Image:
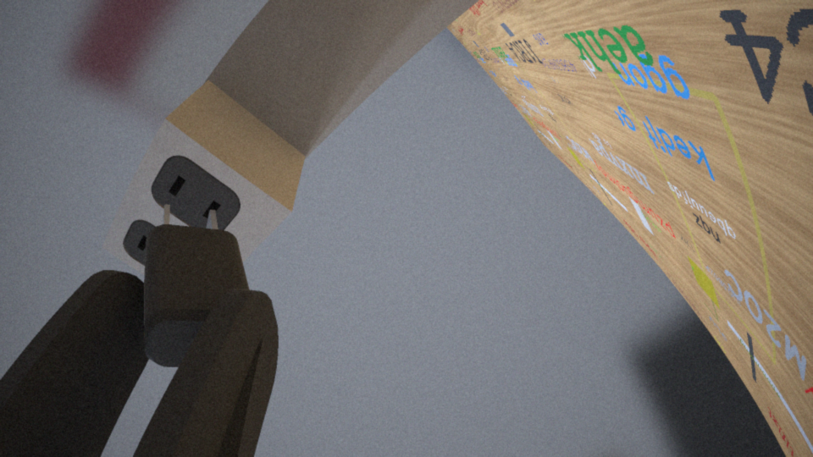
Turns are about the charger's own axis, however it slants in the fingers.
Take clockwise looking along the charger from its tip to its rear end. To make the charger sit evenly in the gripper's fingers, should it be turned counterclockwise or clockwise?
clockwise
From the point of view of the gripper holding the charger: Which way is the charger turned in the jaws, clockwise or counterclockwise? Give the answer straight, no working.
clockwise
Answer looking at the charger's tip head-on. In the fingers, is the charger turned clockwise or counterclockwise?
counterclockwise
